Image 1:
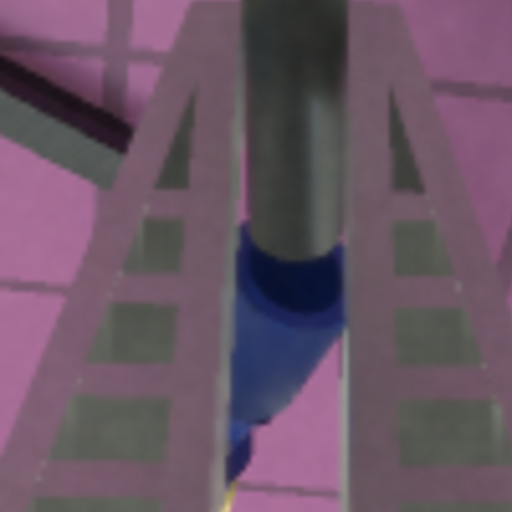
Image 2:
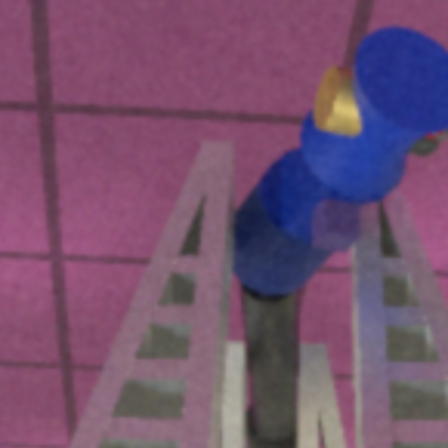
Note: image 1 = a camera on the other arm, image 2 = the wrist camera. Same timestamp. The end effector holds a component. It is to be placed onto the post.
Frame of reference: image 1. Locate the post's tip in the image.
[296, 221]
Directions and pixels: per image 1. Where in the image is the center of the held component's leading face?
[295, 271]
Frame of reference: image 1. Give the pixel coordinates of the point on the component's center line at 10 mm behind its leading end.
[255, 331]
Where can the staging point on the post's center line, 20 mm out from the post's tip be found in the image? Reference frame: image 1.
[296, 353]
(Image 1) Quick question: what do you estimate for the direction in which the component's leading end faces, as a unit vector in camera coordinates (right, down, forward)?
[0.39, -0.60, -0.70]
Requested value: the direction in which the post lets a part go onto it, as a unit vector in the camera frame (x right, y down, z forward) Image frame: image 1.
[0.02, -0.64, -0.77]
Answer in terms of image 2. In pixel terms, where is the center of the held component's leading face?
[268, 250]
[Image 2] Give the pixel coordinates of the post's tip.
[269, 274]
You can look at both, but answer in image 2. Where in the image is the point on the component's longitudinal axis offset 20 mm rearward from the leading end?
[327, 180]
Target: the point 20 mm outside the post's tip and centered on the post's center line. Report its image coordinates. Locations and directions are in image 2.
[265, 202]
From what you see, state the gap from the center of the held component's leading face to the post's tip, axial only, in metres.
0.007
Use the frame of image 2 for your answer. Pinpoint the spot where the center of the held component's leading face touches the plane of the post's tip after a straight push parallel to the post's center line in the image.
[269, 274]
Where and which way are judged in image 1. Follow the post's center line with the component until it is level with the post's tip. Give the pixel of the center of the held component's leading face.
[295, 221]
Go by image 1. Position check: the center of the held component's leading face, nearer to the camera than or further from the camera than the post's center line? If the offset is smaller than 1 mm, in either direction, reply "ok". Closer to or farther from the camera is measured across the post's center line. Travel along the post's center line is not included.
ok
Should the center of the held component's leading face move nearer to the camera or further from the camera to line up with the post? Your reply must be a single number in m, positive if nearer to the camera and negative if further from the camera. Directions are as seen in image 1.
0.000
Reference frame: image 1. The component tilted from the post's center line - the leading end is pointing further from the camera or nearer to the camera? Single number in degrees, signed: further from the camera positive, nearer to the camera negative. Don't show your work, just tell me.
0
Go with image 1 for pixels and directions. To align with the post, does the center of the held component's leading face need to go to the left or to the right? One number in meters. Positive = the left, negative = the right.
0.000
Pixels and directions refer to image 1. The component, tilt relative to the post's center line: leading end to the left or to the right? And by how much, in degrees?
22° right
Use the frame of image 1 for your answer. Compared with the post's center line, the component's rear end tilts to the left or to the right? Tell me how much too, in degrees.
22° left
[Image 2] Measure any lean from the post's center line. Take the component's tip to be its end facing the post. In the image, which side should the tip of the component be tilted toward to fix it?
Right
